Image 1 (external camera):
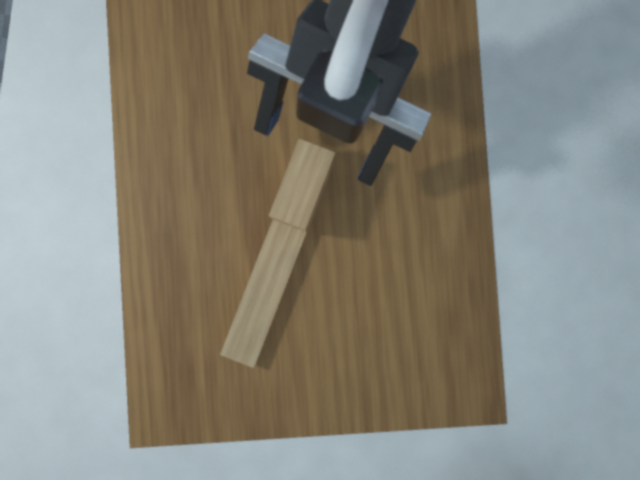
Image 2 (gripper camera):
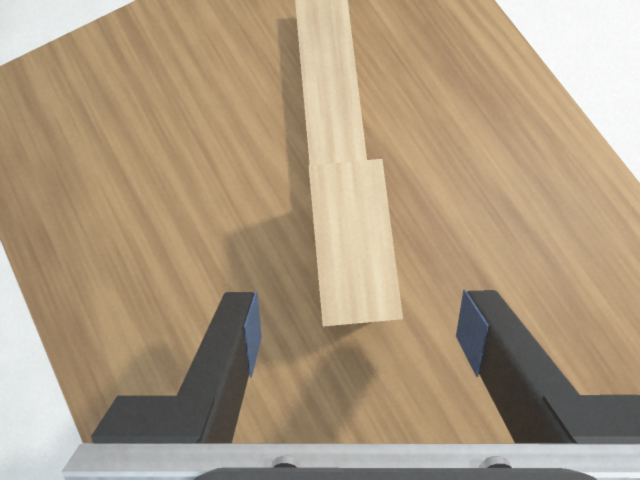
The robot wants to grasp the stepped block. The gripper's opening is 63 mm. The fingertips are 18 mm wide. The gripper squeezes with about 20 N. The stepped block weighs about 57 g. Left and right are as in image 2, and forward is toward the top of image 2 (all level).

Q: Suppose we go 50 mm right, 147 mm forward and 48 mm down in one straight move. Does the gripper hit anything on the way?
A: Yes.
